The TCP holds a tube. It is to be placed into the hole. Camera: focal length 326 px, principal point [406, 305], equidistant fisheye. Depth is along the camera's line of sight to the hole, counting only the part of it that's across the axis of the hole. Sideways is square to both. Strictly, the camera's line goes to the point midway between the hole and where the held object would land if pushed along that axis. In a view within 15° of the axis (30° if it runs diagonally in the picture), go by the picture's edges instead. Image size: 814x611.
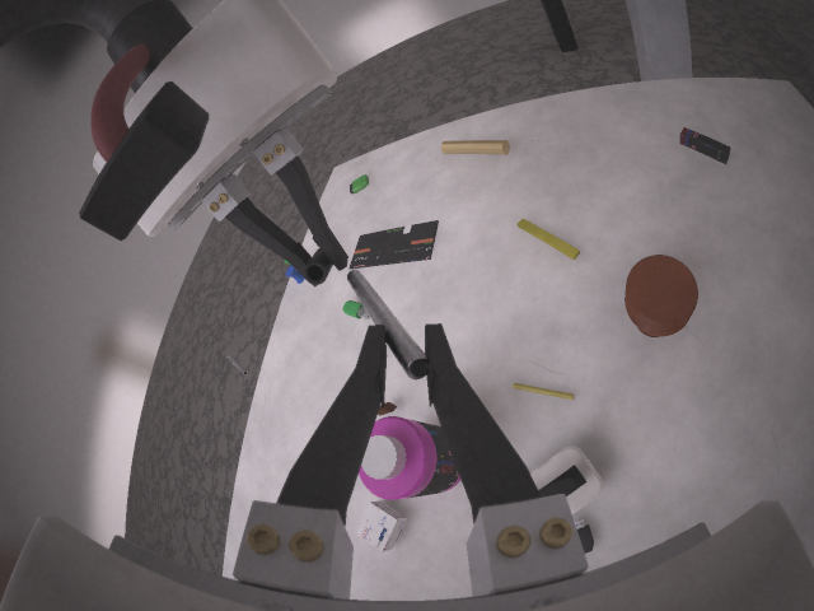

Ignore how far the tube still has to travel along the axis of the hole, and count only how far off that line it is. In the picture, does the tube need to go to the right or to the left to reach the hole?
It needs to go to the left.
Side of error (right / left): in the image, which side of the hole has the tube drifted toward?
Right
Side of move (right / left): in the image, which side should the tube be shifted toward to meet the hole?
Left
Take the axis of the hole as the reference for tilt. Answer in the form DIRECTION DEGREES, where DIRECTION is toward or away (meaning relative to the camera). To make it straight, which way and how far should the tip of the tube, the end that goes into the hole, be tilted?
toward 13
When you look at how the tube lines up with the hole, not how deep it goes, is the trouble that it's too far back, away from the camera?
No
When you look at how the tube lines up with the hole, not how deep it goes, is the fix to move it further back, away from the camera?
Yes
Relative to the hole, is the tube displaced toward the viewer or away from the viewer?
Toward the viewer
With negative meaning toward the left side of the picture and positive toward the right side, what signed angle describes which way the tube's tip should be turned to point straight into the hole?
+16°
